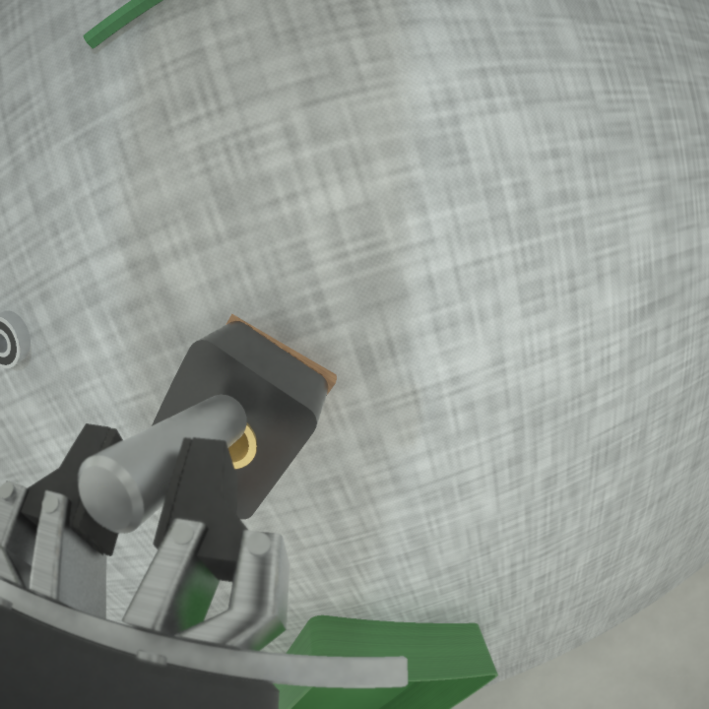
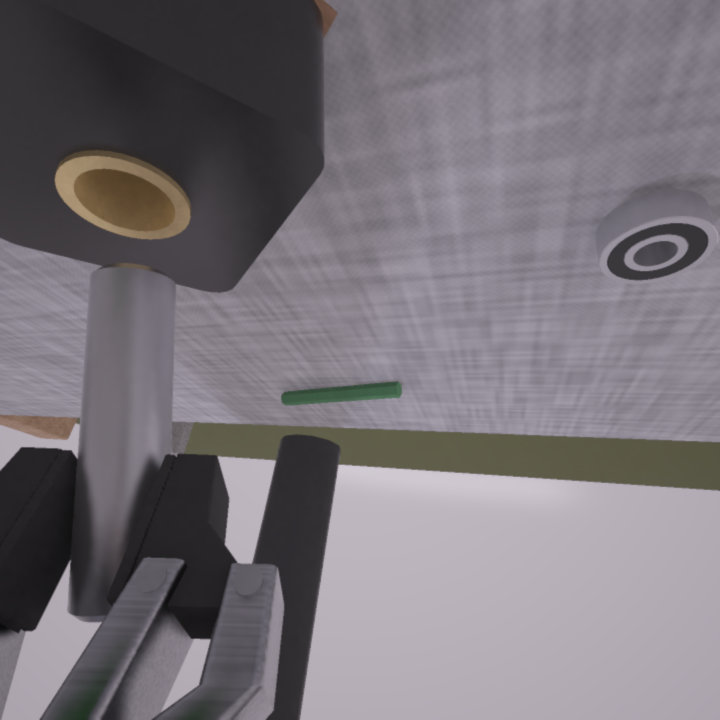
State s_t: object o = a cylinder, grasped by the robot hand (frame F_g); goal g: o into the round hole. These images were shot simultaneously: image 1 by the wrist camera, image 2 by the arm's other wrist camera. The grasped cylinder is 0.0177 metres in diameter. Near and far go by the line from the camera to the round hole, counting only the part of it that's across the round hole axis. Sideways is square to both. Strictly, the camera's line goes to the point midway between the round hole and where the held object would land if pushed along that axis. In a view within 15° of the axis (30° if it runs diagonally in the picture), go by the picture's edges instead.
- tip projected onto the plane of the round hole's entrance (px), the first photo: [232, 408]
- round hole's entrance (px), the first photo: [226, 442]
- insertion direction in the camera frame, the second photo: [-0.03, -0.94, 0.34]
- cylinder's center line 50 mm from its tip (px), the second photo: [124, 498]
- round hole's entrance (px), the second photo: [126, 203]
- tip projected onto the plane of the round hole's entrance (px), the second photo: [140, 245]
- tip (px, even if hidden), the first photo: [225, 417]
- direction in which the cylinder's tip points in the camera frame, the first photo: [0.06, -0.09, 0.99]

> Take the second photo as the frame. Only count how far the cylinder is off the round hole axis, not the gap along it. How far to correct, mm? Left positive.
4.0 mm

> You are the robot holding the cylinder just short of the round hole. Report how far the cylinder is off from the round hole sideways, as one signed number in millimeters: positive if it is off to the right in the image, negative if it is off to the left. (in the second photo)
+4.0 mm
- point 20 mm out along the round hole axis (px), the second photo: [110, 287]
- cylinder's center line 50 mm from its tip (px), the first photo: [154, 465]

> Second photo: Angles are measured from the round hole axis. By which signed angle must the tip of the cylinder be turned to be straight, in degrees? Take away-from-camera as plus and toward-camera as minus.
+7.9°

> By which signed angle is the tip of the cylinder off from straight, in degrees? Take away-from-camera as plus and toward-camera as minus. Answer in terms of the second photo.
-7.9°
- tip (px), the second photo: [135, 275]
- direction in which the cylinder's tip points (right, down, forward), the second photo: [-0.05, -0.98, 0.18]
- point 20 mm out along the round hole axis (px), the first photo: [208, 467]

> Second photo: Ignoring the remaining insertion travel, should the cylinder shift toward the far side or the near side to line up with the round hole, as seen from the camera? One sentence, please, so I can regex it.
It should shift toward the near side.

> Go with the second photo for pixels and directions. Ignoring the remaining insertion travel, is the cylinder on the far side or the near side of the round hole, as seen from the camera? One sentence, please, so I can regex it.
It is on the far side.

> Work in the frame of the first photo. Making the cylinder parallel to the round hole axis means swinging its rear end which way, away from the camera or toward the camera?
away

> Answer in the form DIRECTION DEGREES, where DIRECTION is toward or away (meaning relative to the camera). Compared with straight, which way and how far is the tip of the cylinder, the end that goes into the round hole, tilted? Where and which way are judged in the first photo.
away 7.0
